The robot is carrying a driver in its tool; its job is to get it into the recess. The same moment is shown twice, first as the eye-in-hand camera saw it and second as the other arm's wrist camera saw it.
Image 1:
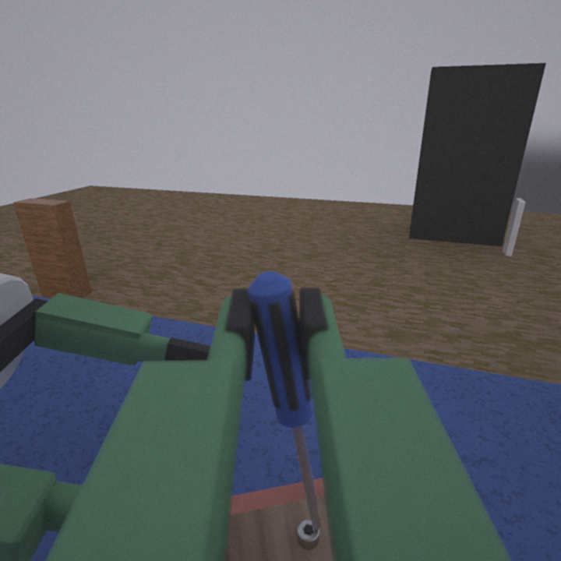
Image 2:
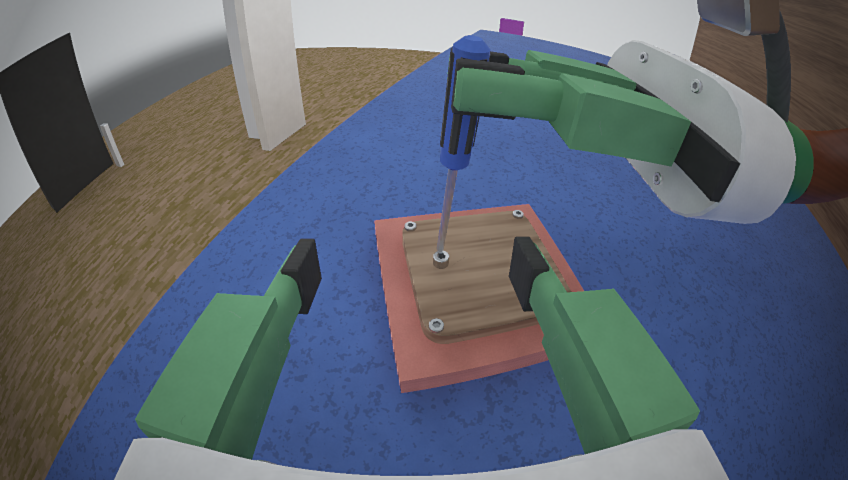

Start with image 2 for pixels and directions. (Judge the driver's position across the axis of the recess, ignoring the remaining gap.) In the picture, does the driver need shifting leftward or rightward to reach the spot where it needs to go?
It needs shifting rightward.
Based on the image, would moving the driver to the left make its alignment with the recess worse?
Yes
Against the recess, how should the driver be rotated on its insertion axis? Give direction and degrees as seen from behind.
Anticlockwise 11°
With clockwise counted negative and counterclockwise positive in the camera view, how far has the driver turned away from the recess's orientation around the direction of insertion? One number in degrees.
-11°
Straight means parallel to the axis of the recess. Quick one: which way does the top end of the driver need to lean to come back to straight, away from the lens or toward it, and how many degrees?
Away from the lens, 8°
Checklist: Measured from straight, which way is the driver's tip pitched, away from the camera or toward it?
The tip is pitched 8° away from the camera.
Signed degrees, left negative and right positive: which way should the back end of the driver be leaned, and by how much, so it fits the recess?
-3°
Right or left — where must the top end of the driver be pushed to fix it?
It must be pushed to the left.
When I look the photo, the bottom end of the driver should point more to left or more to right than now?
right
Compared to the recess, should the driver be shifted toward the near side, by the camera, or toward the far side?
Toward the near side, 3 mm.
